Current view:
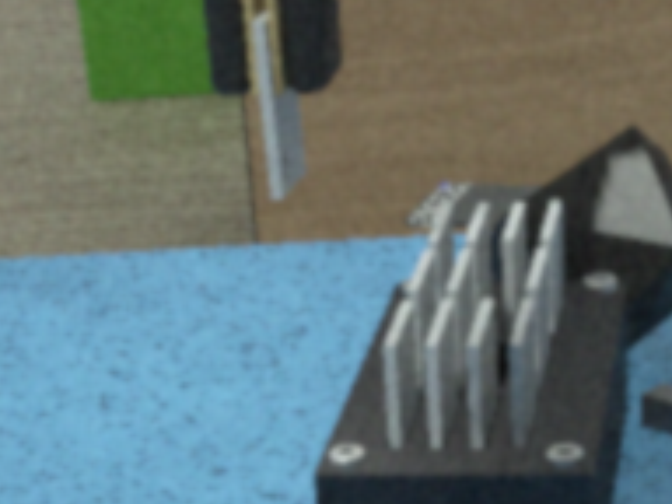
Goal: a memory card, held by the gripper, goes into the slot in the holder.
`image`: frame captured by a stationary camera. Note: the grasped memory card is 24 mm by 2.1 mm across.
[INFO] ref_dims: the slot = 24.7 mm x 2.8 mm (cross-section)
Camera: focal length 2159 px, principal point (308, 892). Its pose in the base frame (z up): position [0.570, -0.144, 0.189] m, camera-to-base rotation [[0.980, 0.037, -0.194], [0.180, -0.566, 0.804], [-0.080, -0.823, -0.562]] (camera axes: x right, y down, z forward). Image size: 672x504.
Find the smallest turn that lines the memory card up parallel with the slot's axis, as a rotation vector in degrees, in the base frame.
[4, 2, 0]
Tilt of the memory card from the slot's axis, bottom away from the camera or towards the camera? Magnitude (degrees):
Towards, 4.7°
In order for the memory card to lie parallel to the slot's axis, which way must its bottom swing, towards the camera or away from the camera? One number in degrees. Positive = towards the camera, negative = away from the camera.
-4.7
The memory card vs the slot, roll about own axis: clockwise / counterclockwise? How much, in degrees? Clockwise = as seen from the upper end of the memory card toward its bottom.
Counterclockwise, 0.2°
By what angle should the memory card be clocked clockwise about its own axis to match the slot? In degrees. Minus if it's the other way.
+0.2
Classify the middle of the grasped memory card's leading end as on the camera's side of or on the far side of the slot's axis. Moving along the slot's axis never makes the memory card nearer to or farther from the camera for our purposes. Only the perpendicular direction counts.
Far side
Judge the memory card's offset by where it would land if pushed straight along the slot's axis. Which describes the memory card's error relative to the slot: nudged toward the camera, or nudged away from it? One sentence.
It's nudged away from the camera.
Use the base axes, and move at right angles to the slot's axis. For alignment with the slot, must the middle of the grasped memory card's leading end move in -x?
No
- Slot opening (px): (501, 362)
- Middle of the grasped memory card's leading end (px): (289, 186)
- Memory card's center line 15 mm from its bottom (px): (280, 105)
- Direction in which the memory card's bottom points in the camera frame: [0.10, 0.87, 0.49]
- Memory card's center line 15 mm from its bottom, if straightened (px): (282, 106)
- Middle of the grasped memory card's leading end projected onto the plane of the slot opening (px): (304, 367)
